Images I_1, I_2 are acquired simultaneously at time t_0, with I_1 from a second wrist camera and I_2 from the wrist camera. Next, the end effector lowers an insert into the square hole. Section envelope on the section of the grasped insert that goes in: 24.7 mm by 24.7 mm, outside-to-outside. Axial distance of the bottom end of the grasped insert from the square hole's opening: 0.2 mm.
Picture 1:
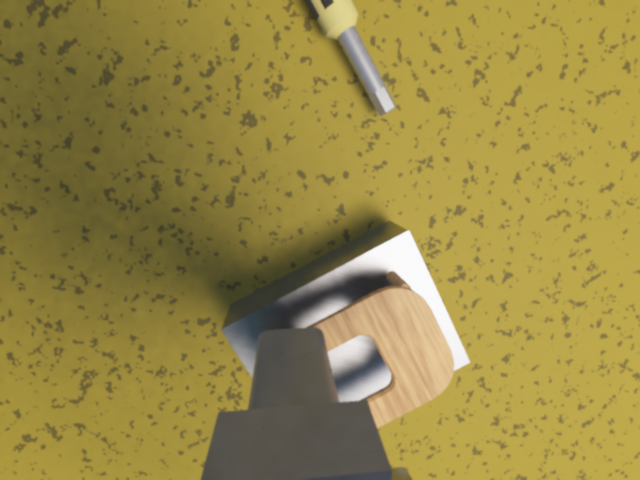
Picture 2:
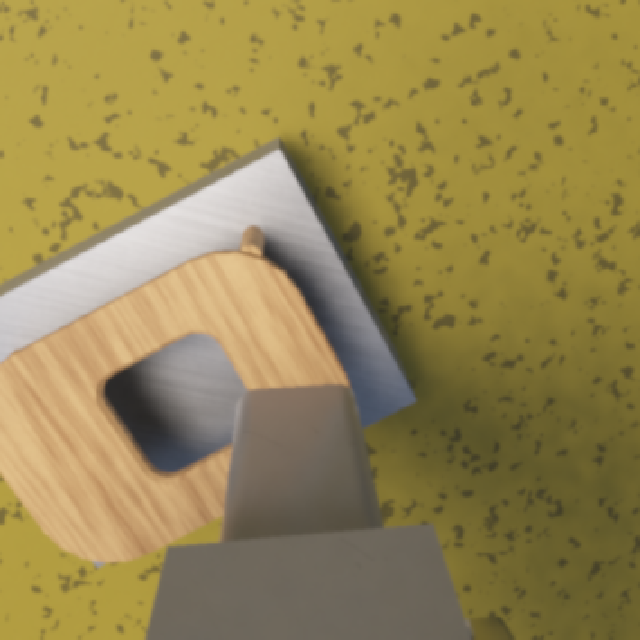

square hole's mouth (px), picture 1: (353, 375)
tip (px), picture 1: (292, 359)
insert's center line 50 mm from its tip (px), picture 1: (296, 466)
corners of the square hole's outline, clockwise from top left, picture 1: (307, 364), (368, 331), (397, 385), (338, 416)
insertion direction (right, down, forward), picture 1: [-0.10, -0.21, 0.97]
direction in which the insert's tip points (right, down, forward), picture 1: [-0.10, -0.21, 0.97]
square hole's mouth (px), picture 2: (182, 409)
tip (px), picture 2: (298, 440)
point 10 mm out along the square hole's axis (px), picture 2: (175, 435)
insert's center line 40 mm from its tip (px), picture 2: (304, 585)
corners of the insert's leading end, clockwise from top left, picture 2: (235, 390), (355, 382), (357, 487), (242, 496)
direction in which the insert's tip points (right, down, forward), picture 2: [-0.10, -0.21, 0.97]
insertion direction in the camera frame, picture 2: [-0.10, -0.21, 0.97]
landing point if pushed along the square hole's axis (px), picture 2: (298, 439)
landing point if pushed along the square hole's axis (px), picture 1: (292, 358)

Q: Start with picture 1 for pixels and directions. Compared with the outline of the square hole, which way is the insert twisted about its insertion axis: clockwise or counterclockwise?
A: It's twisted clockwise.

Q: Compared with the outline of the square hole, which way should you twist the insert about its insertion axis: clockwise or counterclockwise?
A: Twist it counterclockwise.

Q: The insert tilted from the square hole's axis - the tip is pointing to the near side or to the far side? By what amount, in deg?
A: 0.0°

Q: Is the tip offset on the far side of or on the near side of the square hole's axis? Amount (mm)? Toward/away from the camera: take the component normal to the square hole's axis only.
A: near side, 12 mm

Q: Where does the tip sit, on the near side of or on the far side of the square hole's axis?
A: near side
